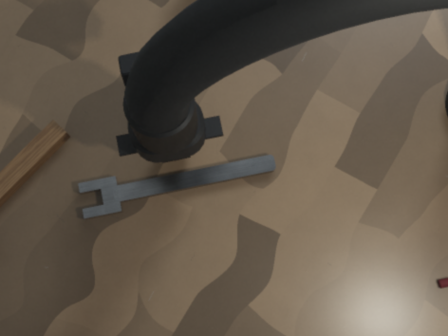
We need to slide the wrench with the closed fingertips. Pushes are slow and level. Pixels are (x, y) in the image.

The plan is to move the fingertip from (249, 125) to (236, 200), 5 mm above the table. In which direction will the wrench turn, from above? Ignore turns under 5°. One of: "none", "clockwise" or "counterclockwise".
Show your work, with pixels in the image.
In the image, it goes mostly down.
The center of mass is at (169, 183).
The push's line passes right of the center of mass.
Pushing down, right of the center of mass, turns it clockwise.
Answer: clockwise
